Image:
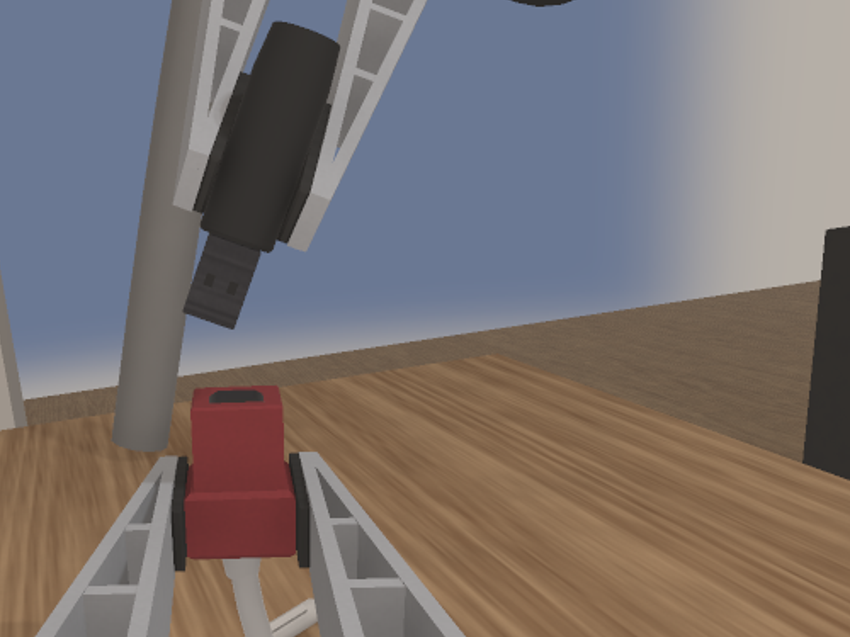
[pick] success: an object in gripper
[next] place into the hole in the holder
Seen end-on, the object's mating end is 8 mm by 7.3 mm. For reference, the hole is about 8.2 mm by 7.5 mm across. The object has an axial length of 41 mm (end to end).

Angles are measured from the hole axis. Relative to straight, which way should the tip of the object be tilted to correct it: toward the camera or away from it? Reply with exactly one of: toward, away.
away

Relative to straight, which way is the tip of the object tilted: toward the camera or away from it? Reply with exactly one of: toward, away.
toward

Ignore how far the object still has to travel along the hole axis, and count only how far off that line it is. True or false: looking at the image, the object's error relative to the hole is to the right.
False

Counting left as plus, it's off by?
3.8 mm

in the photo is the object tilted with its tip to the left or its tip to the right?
left

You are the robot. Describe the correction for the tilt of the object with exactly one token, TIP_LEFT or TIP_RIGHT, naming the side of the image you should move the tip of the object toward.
TIP_RIGHT

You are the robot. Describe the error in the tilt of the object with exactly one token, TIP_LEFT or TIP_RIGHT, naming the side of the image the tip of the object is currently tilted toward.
TIP_LEFT
